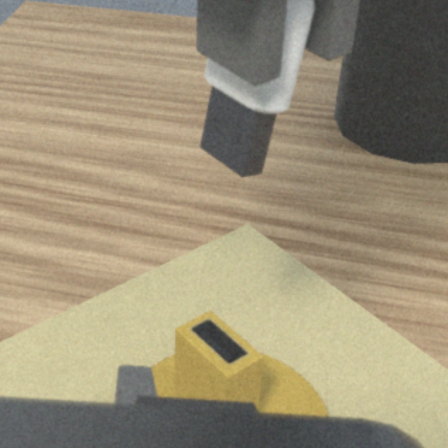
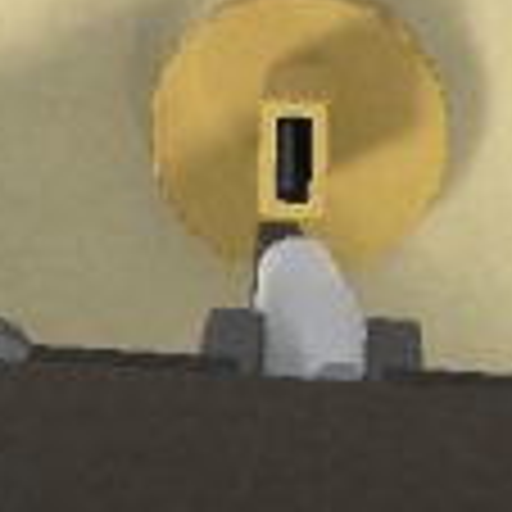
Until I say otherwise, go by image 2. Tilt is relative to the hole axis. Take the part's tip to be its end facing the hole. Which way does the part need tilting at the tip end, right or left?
Right
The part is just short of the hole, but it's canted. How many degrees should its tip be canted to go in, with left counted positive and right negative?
-12°
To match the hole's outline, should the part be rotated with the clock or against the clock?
against
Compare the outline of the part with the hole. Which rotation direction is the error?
Clockwise
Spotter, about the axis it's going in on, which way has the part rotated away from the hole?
Clockwise
